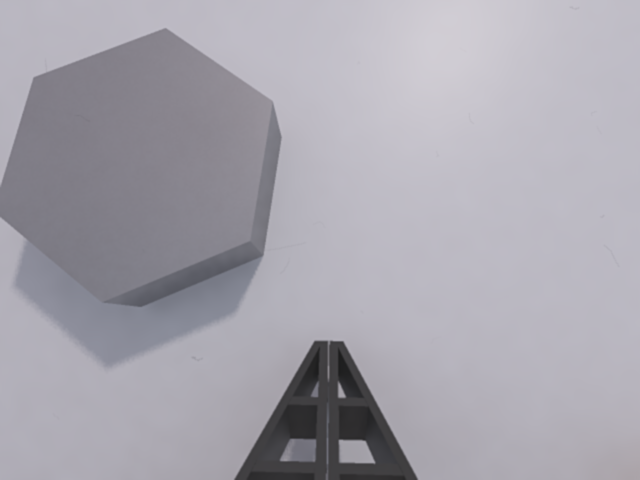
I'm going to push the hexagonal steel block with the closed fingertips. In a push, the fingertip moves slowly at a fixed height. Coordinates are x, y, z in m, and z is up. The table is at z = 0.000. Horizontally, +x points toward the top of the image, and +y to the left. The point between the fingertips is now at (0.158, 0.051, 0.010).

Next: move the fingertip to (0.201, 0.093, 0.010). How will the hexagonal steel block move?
It slides along with almost no turn.

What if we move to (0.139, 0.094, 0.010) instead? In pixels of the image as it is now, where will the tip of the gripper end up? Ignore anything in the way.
(171, 426)

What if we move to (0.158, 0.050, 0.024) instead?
(333, 360)

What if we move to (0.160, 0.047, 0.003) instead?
(342, 348)

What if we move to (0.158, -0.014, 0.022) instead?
(591, 360)

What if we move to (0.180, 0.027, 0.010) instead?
(413, 279)
